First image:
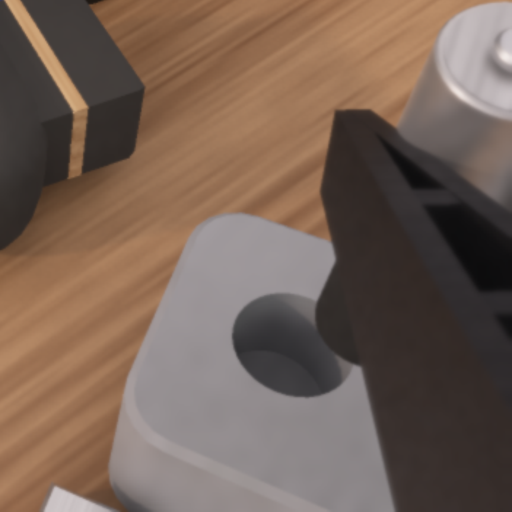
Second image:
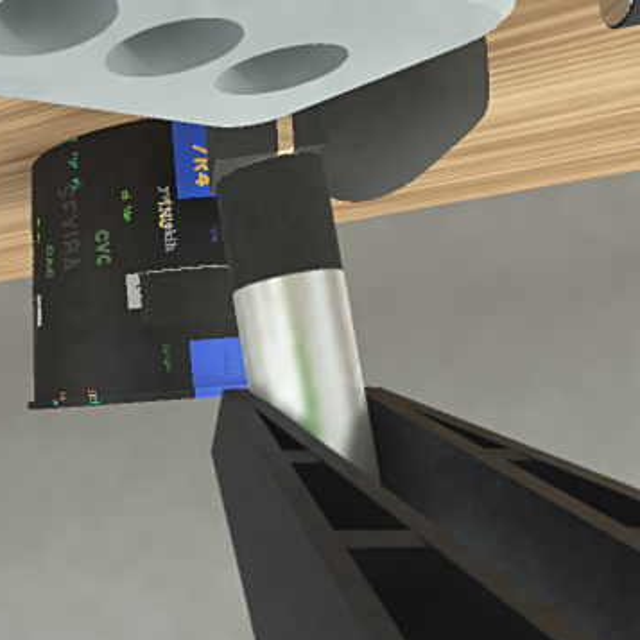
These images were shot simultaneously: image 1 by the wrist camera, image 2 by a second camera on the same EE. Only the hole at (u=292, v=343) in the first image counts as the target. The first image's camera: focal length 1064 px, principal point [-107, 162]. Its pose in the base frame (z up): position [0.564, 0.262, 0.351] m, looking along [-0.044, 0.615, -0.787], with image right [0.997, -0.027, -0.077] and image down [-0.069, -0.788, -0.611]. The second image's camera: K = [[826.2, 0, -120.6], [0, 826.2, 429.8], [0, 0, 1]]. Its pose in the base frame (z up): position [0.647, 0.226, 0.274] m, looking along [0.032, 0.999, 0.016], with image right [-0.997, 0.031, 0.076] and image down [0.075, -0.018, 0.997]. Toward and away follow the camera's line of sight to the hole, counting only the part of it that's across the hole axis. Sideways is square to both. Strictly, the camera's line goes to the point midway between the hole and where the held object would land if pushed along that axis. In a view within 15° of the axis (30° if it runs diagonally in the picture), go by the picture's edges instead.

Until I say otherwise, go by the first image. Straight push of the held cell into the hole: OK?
Not yet. Tilt the held cell's back end 6° to the far side, pivoting on its tip. Shift the held cell 0.57 cm left and 0.11 cm to the far side. Then push it straight in.
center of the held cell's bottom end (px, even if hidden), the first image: [367, 322]
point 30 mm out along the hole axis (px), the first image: [363, 188]
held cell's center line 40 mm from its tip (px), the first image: [499, 91]
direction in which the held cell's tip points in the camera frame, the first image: [0.14, 0.54, 0.83]
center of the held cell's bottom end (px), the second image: [267, 170]
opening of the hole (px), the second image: [279, 71]
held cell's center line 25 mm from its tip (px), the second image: [307, 404]
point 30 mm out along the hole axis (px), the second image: [297, 342]
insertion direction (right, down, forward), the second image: [-0.08, -1.00, -0.02]
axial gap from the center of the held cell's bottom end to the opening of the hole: 1.19 cm
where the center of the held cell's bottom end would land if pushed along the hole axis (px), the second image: [259, 57]
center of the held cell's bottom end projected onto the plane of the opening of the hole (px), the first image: [338, 375]
